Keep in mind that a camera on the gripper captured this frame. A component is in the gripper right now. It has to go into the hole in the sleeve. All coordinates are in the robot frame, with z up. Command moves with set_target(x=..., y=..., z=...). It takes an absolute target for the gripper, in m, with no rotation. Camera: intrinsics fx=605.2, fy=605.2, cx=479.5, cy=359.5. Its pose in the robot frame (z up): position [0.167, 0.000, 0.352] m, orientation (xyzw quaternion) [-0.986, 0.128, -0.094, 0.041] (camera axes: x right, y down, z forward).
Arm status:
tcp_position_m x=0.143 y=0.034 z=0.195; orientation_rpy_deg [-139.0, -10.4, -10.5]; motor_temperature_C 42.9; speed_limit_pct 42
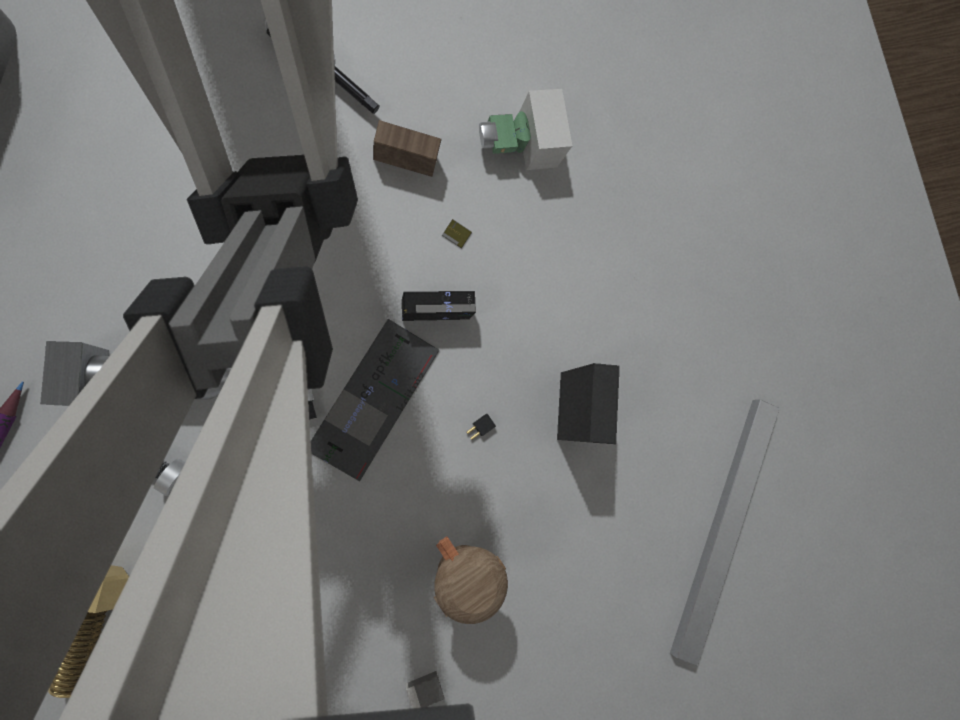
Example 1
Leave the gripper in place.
set_target(x=0.143, y=0.034, z=0.195)
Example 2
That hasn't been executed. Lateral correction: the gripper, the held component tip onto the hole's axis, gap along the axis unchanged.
set_target(x=0.140, y=0.036, z=0.195)
